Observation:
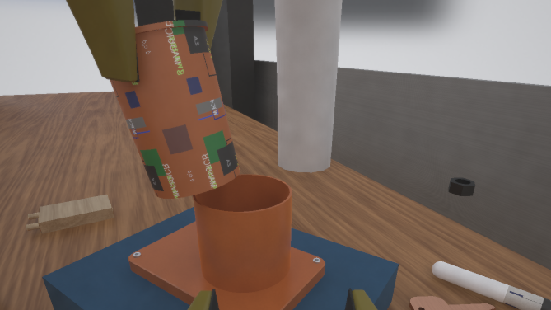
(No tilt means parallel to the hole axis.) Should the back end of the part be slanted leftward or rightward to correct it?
It should be slanted rightward.
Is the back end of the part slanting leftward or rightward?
It slants leftward.
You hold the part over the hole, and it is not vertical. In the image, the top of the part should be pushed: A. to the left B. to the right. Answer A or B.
B
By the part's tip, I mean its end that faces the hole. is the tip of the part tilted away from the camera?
no
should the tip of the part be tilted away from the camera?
yes
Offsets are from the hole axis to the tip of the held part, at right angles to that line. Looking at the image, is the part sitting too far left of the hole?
Yes
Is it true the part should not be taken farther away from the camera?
No
